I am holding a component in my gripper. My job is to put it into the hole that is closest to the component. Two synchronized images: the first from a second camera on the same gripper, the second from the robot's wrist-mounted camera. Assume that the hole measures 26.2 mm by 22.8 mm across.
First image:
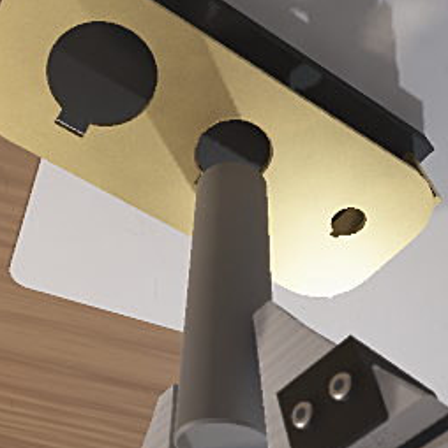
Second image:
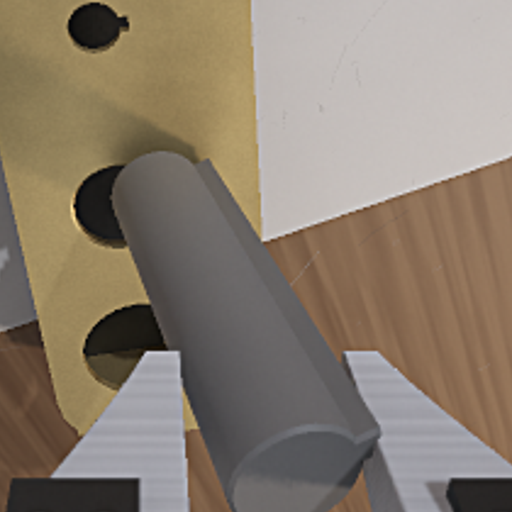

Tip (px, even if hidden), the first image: [231, 187]
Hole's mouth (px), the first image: [233, 153]
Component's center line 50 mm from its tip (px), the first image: [228, 316]
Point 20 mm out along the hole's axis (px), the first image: [238, 190]
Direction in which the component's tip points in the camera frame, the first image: [0.13, -0.65, 0.75]
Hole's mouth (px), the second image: [121, 207]
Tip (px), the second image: [155, 190]
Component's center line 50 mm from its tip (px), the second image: [224, 331]
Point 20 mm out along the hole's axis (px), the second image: [128, 257]
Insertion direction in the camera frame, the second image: [-0.11, -0.48, 0.87]
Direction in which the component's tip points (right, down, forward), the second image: [-0.24, -0.46, 0.85]
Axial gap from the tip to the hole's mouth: 3 mm
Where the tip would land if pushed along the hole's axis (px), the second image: [154, 183]
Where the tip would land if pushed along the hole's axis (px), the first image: [230, 181]

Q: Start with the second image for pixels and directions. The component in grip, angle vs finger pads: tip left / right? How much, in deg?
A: Left, 14°

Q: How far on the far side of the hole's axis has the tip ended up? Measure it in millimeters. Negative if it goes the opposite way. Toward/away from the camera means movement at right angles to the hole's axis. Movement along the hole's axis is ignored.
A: -5

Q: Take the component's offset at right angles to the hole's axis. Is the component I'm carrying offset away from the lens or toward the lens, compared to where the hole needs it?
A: It's offset toward the lens.

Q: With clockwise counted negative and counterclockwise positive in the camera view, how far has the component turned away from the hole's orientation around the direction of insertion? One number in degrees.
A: +13°

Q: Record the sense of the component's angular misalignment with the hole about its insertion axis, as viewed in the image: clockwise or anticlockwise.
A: anticlockwise

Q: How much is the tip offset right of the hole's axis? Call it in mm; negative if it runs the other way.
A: 9

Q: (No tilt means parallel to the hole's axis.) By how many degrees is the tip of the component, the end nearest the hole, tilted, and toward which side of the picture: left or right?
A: 8° to the left

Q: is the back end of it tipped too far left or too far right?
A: right

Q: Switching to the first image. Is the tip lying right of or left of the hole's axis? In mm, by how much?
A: Left, 2 mm

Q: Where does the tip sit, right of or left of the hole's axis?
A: Left
